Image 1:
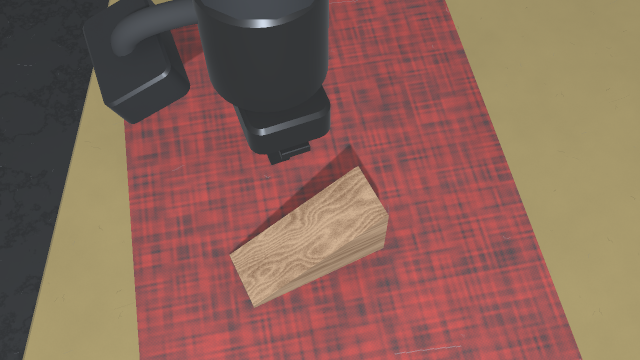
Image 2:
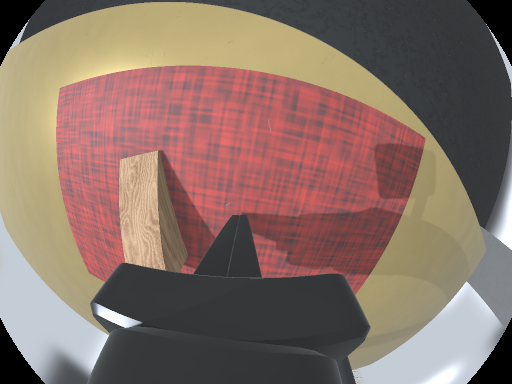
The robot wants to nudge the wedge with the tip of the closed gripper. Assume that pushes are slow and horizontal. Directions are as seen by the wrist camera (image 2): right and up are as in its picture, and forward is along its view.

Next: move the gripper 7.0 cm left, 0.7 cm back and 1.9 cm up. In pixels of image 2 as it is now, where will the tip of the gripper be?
[148, 196]

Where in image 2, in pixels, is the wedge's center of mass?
[149, 233]

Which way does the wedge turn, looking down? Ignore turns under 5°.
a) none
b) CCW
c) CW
b
